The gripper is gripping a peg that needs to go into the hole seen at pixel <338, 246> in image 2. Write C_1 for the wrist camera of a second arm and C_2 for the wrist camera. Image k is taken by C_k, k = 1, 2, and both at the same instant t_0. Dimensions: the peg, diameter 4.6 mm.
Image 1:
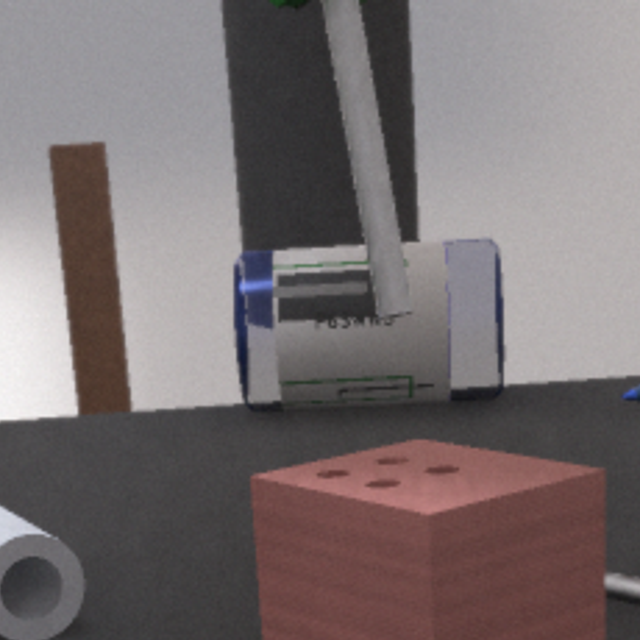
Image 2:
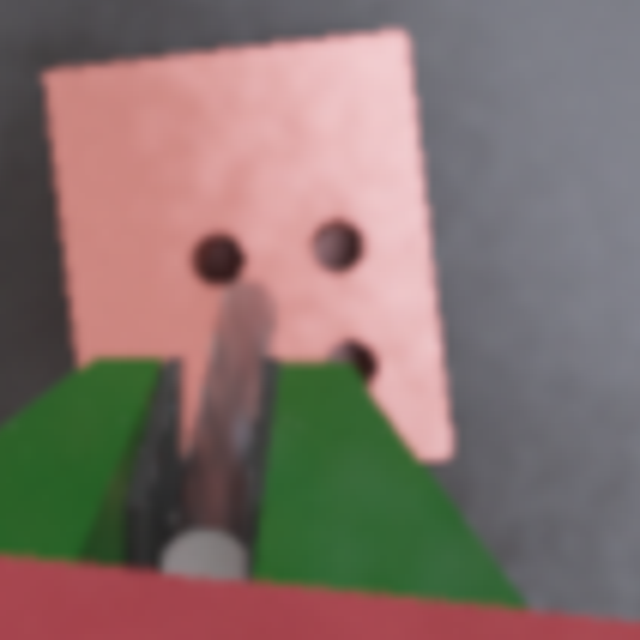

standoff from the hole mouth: 20.2 mm
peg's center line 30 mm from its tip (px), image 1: (353, 77)
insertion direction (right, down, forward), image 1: [0.06, 0.93, 0.36]
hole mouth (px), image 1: (382, 484)
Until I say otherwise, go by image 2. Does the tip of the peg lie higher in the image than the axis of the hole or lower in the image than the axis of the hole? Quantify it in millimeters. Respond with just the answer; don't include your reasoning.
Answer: lower, 5.5 mm
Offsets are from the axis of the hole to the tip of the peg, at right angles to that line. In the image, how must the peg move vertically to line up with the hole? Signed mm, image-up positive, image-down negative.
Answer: +5.5 mm
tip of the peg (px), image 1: (395, 315)
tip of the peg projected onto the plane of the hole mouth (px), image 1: (402, 469)
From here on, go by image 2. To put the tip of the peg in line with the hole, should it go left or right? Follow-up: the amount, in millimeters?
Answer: right, 6.9 mm
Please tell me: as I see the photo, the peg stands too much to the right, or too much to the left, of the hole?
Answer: Too much to the left
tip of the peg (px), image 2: (248, 308)
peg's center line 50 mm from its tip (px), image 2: (214, 517)
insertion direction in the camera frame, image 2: [0.00, -0.04, 1.00]
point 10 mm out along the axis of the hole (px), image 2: (338, 241)
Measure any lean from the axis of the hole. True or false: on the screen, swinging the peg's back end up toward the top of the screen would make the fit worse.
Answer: False
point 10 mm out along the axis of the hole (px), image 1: (379, 406)
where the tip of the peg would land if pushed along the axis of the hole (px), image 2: (256, 311)
